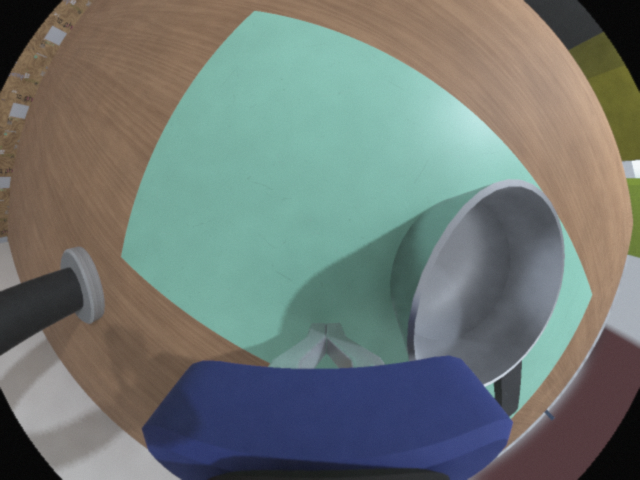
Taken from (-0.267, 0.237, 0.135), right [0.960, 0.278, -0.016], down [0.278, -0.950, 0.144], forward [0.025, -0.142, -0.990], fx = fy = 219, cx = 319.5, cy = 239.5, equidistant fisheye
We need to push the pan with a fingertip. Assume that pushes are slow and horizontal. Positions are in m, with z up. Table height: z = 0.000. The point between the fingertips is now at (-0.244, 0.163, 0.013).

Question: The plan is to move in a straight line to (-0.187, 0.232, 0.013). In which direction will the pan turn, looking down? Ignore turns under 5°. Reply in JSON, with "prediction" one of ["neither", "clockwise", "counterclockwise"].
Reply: {"prediction": "clockwise"}

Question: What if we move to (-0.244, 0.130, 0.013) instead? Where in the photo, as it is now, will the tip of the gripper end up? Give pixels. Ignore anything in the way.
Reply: (312, 368)

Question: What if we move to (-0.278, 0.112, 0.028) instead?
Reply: (257, 385)

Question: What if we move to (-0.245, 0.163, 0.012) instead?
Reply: (323, 331)

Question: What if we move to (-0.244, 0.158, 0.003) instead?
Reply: (324, 329)

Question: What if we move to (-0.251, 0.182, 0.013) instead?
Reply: (323, 304)
